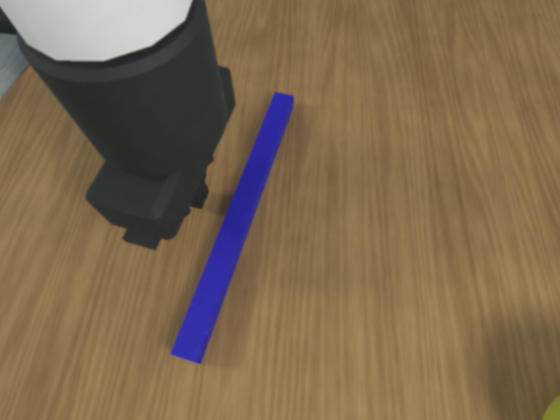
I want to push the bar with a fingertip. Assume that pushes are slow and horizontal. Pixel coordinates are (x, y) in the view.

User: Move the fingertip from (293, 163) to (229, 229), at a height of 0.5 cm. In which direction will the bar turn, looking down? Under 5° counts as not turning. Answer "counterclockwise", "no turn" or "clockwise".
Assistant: no turn
